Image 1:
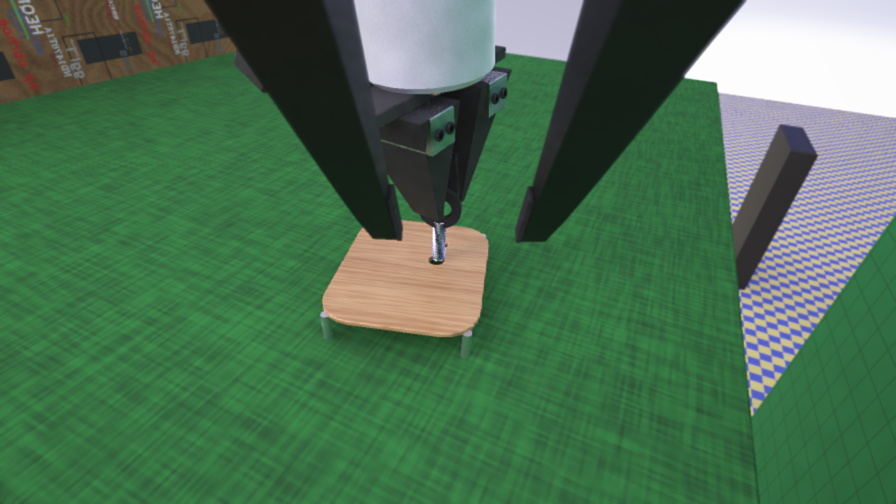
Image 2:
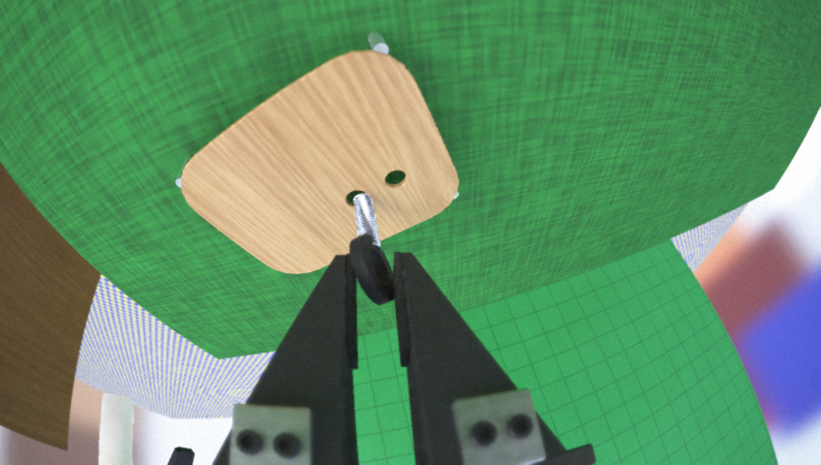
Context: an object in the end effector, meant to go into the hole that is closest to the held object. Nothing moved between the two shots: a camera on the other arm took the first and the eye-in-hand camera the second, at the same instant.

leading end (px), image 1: (438, 257)
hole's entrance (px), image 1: (436, 260)
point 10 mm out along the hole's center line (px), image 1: (436, 247)
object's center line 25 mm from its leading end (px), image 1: (439, 223)
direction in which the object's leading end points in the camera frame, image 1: [-0.04, 0.81, 0.58]
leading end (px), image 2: (362, 199)
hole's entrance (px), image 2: (357, 199)
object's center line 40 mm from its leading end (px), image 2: (375, 279)
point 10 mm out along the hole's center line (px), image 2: (359, 215)
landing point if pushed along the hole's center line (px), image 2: (362, 198)
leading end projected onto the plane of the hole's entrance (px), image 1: (438, 258)
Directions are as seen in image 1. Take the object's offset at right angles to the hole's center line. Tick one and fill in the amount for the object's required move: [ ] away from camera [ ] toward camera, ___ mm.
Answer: Toward camera, 1.8 mm
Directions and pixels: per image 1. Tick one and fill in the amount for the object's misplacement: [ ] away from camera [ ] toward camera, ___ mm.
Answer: Away from camera, 1.8 mm
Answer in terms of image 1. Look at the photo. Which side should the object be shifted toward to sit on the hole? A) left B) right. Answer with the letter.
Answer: A
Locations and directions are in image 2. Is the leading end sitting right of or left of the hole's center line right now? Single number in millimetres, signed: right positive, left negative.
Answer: 2.3
